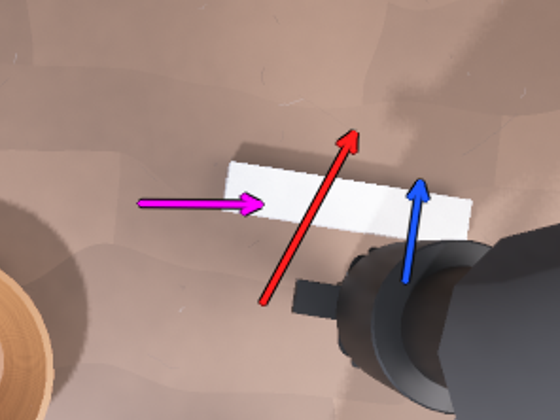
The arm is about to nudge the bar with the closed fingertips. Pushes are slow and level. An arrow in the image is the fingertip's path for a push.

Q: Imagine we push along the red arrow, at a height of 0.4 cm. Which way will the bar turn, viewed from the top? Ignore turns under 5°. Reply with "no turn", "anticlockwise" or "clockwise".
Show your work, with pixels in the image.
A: The push goes from [263, 302] to [353, 134].
In the image, it goes mostly up.
The center of mass is at [344, 205].
The push's line passes left of the center of mass.
Pushing up, left of the center of mass, turns it clockwise.
Answer: clockwise
